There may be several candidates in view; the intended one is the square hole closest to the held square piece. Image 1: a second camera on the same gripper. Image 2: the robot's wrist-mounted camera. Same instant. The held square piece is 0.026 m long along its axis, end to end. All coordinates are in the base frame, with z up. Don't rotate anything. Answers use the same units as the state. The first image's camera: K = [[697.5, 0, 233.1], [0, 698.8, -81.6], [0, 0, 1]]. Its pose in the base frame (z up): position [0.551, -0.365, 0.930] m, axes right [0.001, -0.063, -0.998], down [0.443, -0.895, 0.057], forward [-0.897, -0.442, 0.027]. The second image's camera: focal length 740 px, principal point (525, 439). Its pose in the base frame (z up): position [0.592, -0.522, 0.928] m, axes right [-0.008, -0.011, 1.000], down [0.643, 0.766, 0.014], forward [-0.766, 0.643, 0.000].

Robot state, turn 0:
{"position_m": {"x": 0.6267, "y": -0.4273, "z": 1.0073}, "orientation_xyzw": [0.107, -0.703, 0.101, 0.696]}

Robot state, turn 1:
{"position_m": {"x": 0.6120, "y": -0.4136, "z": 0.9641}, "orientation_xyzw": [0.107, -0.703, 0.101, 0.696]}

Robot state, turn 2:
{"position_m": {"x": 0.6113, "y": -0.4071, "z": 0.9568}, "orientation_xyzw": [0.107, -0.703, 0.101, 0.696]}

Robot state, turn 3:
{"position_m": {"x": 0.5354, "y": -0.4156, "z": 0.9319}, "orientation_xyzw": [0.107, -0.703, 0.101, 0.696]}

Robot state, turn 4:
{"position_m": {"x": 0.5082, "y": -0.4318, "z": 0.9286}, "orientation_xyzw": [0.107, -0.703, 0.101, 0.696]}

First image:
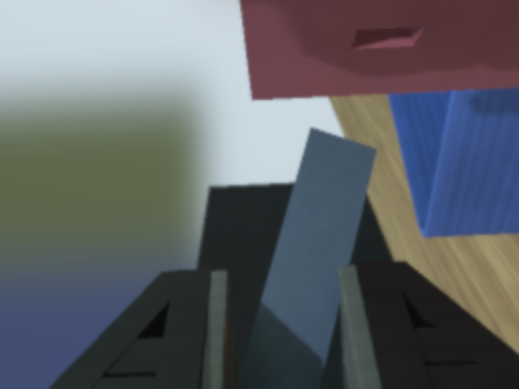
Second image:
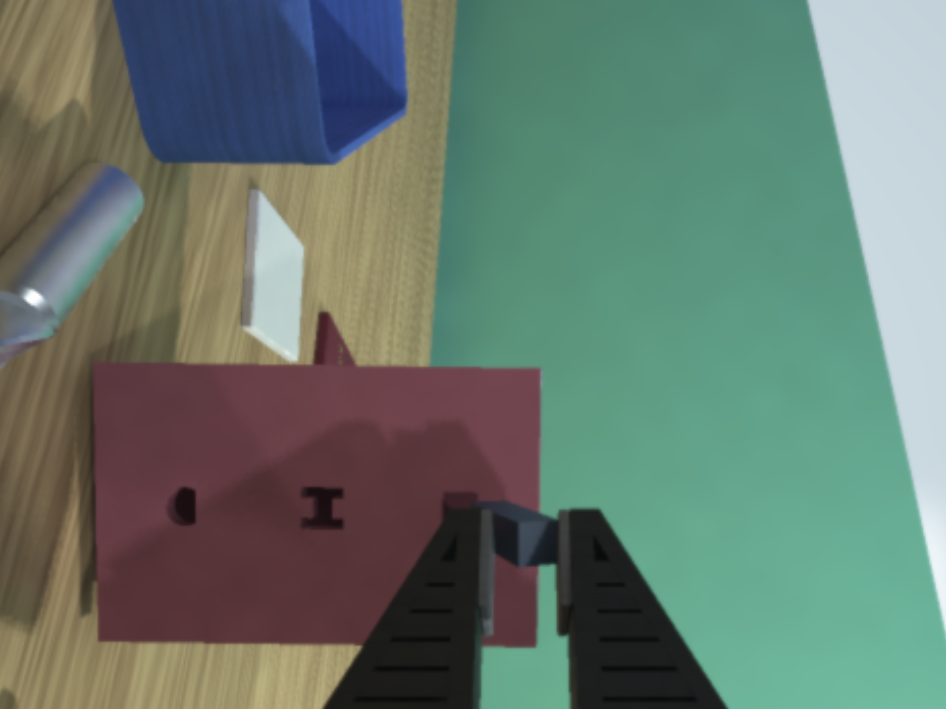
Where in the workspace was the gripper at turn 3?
{"x": 0.5354, "y": -0.4156, "z": 0.9319}

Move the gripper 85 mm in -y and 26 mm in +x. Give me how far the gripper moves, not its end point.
{"x": 0.0260, "y": -0.0850, "z": 0.0000}

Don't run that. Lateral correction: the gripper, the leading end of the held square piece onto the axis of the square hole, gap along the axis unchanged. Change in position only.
{"x": 0.0000, "y": 0.0000, "z": -0.0064}

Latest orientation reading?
[0.107, -0.703, 0.101, 0.696]
